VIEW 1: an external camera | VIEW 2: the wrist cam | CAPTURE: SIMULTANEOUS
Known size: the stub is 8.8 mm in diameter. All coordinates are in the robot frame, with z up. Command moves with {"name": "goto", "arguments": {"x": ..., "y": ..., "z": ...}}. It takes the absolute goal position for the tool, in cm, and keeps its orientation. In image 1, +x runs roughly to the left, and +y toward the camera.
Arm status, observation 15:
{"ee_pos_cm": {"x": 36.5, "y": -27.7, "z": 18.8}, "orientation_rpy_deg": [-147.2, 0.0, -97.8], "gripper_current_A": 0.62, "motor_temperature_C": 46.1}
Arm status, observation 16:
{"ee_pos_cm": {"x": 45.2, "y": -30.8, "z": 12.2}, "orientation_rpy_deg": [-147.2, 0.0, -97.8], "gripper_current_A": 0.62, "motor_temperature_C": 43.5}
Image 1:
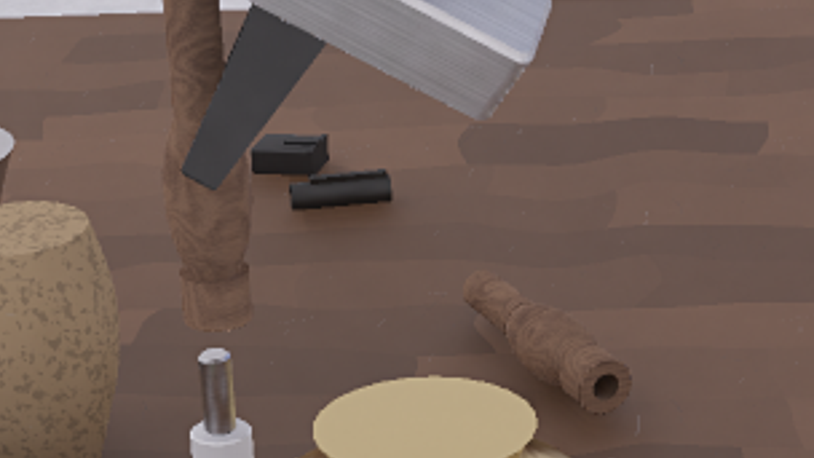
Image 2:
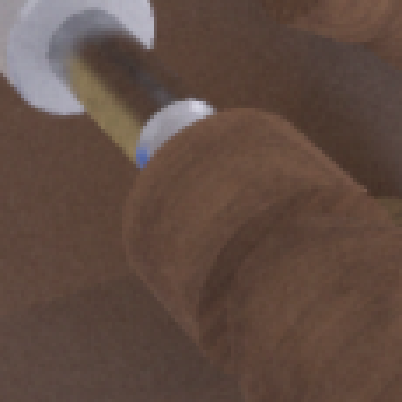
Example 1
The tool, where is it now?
{"x": 45.2, "y": -30.8, "z": 12.2}
